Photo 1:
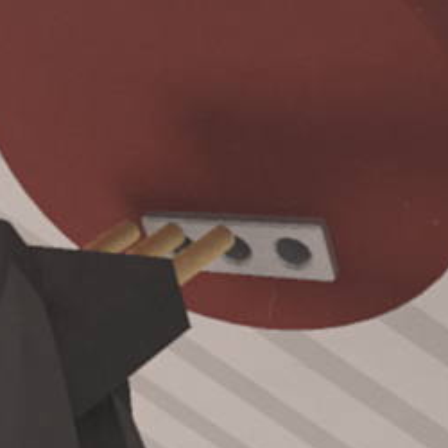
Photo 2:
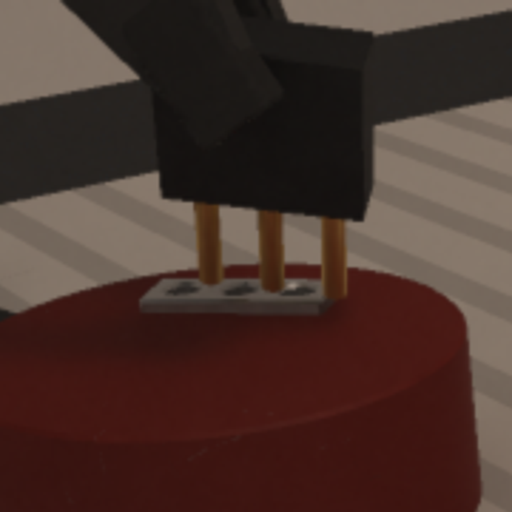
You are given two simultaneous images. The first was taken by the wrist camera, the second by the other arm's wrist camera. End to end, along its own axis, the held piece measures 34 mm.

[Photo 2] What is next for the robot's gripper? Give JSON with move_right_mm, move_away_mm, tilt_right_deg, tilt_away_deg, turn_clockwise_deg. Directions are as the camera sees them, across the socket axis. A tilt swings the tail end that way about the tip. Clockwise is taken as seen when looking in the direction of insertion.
{"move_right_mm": -4.3, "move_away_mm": 6.1, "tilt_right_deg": -5, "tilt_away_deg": 17, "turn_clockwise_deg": 7}
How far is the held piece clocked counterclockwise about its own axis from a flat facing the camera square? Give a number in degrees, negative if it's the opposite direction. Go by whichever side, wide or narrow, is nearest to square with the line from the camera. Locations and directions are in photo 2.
-11
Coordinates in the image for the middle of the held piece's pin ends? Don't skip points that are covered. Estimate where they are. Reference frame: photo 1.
[175, 233]
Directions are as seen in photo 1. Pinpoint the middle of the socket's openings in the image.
[232, 250]
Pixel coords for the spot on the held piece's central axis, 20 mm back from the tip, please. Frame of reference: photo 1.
[69, 308]
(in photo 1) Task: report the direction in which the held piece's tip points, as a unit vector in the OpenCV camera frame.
[0.70, -0.50, 0.50]
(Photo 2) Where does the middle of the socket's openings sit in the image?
[239, 288]
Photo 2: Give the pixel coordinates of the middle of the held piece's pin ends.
[273, 285]
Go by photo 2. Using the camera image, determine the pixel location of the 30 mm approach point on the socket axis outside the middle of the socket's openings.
[203, 51]
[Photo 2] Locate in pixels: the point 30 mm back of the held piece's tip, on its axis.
[263, 68]
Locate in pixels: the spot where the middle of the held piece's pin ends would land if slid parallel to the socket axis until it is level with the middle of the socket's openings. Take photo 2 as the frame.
[274, 299]
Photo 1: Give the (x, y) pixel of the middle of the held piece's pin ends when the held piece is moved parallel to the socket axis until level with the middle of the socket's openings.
[181, 223]
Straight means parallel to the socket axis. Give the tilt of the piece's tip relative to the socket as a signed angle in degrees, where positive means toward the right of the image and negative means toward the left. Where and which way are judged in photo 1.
+17°
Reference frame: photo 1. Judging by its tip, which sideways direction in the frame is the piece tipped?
Right
